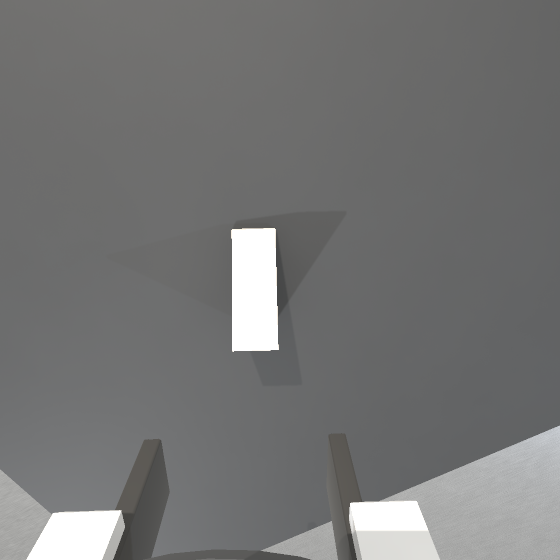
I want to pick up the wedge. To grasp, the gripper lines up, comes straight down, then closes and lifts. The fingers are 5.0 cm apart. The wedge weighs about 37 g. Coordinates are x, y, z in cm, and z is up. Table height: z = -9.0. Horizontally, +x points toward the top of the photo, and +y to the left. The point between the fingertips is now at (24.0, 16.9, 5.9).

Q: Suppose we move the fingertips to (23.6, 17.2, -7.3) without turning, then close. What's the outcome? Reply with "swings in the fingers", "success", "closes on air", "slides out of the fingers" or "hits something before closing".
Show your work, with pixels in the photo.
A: Open fingertips: (214, 300) and (292, 298)
Their height above the table: 1.7 cm
Way in: clear.
The fingers overlap it by 2.0 cm from their tips.
Width at the pads: 2.7 cm
Once gripped, the pads press on it head-on.
Weight: about 37 g
Center of mass: (255, 297), 0.1 cm horizontally from the middle of where it's gripped
The pads can hold that.
Answer: success
